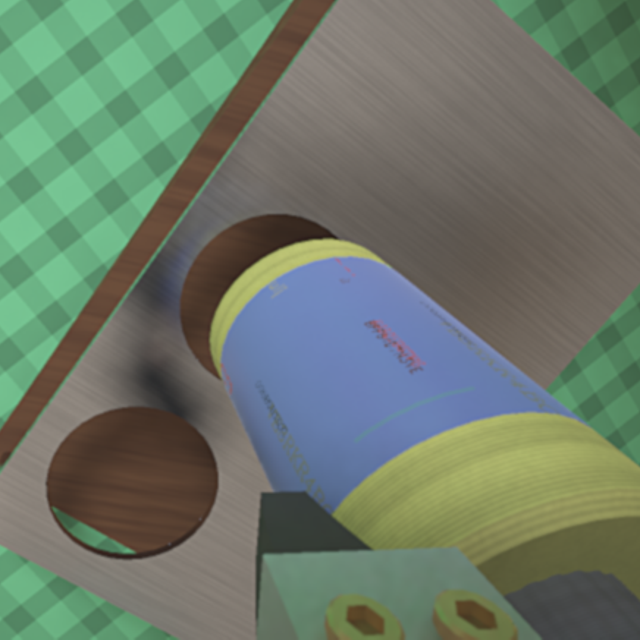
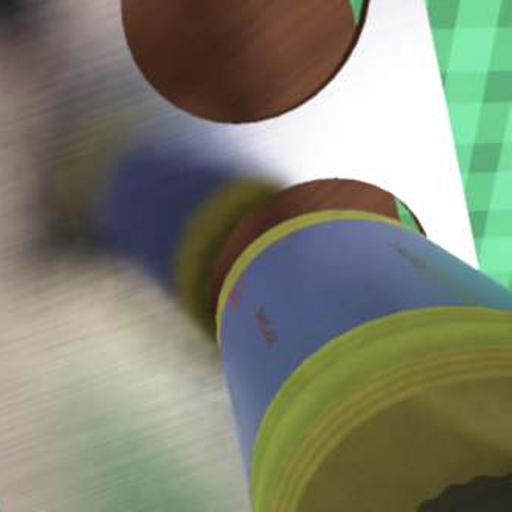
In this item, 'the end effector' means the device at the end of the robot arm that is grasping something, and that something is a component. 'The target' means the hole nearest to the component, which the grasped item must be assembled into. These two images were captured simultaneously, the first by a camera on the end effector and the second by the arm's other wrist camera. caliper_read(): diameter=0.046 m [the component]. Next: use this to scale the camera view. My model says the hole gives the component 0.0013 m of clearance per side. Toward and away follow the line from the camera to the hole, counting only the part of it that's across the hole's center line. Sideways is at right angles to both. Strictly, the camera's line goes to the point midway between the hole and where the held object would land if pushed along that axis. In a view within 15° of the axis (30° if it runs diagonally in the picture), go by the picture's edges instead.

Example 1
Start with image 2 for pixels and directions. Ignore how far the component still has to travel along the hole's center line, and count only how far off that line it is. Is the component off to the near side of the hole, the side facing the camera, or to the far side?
near
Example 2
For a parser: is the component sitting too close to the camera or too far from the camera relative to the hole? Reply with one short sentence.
It is too close to the camera.
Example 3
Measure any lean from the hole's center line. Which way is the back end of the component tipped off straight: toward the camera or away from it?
The back end is tipped toward the camera.
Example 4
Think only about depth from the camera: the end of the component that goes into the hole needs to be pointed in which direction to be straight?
Toward the camera
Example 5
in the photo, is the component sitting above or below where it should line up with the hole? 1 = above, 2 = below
2
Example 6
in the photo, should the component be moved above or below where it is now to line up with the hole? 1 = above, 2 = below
1
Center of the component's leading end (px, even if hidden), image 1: (299, 322)
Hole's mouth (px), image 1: (271, 305)
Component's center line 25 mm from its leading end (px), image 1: (353, 391)
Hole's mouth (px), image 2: (323, 288)
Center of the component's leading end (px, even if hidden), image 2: (337, 323)
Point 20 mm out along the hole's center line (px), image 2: (377, 333)
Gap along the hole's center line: 11.2 mm
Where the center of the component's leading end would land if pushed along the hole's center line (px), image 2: (309, 298)
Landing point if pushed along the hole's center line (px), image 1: (283, 308)
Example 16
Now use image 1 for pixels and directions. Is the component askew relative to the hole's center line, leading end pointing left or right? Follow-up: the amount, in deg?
5° left
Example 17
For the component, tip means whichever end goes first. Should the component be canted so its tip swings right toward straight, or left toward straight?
Right
